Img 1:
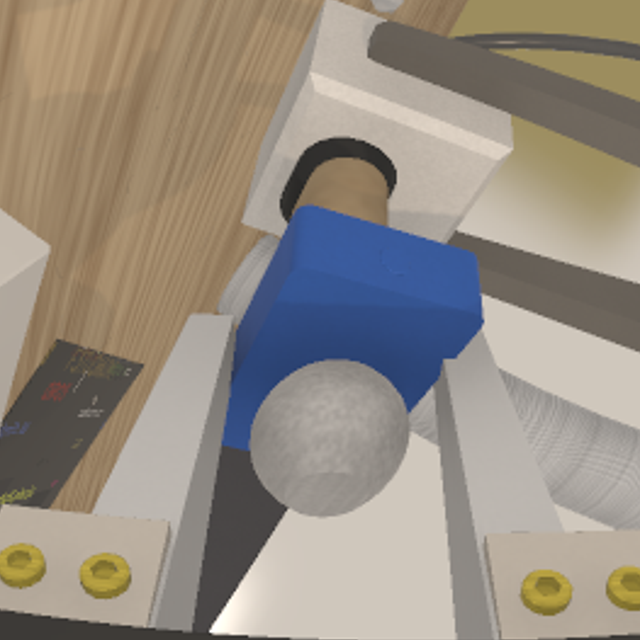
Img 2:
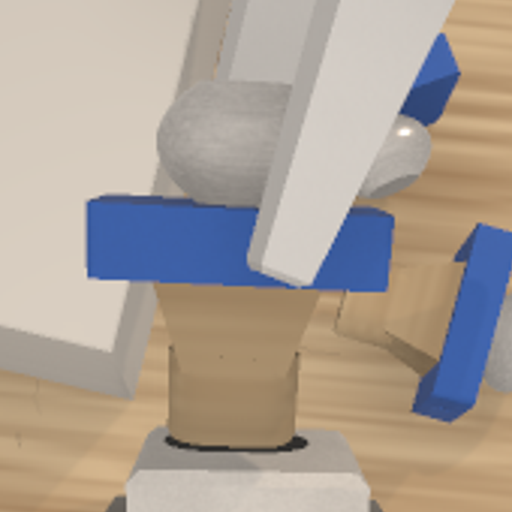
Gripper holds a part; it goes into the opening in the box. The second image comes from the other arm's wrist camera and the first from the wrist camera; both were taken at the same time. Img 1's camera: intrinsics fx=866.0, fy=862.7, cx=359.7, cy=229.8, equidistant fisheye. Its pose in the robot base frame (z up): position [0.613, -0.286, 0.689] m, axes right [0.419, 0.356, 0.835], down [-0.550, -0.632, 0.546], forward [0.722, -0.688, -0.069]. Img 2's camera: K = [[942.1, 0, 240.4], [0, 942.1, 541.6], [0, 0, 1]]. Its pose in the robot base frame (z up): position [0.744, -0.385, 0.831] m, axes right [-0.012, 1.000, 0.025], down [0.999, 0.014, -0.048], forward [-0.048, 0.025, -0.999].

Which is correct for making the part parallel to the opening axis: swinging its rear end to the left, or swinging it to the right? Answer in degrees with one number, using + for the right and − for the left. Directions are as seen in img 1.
-4

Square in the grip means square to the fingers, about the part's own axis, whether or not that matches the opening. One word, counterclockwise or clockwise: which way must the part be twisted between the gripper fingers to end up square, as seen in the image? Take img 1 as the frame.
counterclockwise

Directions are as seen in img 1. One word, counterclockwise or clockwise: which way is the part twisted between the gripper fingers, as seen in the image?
clockwise

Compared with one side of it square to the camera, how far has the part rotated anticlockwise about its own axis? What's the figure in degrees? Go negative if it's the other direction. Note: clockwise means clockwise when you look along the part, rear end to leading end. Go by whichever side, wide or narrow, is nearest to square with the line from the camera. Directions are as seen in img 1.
-19
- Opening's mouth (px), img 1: (336, 192)
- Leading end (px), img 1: (338, 202)
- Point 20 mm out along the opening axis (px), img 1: (323, 283)
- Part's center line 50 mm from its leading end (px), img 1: (327, 469)
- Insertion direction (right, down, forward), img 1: [0.08, -0.71, 0.70]
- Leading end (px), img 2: (230, 435)
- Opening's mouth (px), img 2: (236, 440)
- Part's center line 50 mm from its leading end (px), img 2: (244, 111)
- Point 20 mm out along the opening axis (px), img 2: (238, 320)
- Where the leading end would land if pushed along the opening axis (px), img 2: (230, 441)
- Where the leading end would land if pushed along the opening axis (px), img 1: (338, 197)

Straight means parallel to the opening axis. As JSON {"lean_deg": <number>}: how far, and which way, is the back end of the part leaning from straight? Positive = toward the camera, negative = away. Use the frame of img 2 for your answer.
{"lean_deg": 4}

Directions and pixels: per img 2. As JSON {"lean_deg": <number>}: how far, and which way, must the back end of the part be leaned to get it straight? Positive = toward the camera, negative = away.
{"lean_deg": -4}
